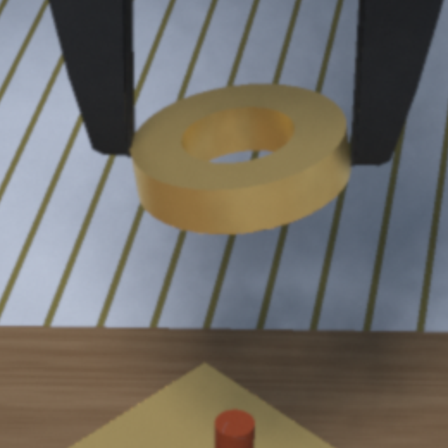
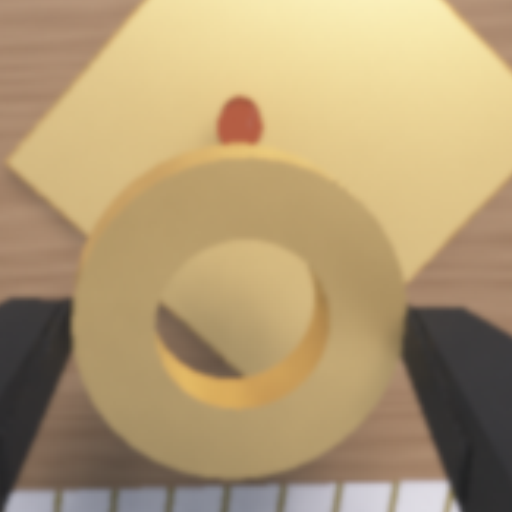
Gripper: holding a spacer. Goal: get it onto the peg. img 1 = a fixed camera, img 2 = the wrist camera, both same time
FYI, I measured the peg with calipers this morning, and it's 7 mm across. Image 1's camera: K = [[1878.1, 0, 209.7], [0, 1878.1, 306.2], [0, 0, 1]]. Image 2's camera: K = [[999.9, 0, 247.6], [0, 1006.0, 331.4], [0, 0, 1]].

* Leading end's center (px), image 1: [244, 178]
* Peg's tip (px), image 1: [234, 422]
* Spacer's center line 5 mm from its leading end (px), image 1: [240, 152]
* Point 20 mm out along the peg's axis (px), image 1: [235, 332]
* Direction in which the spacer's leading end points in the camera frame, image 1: [0.13, 0.83, 0.55]
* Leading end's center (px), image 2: [233, 302]
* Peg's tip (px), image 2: [239, 127]
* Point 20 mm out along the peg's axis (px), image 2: [239, 137]
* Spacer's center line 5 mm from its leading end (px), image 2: [239, 316]
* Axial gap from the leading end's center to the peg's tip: 39 mm
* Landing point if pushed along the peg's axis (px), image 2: [235, 241]
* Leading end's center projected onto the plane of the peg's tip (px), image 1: [241, 360]
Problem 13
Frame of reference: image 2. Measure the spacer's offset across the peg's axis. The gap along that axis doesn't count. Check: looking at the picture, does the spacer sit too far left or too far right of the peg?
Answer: Too far left
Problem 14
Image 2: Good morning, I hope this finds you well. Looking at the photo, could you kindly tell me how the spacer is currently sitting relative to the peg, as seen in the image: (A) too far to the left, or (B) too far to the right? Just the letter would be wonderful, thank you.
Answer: A
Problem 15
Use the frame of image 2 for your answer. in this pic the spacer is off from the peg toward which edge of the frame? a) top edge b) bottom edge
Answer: b
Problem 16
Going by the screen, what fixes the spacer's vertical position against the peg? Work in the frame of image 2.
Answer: Bring it higher
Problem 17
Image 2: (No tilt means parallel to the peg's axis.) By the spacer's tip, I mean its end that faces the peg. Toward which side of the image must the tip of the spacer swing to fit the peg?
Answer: Right
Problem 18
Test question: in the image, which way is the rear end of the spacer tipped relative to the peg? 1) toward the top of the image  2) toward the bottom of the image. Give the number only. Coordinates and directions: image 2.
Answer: 2
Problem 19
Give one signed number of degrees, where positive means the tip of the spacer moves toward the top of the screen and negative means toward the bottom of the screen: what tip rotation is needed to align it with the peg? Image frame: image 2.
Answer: -5
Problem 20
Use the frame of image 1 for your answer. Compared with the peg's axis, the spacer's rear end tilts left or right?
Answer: Left
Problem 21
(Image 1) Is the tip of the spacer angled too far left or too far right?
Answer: Too far right
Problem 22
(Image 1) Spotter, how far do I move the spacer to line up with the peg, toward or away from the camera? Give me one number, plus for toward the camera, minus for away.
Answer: +17 mm
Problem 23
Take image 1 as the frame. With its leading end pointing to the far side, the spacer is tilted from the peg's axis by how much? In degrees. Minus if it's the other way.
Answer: -5
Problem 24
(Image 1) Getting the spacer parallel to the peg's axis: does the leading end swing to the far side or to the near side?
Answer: Far side
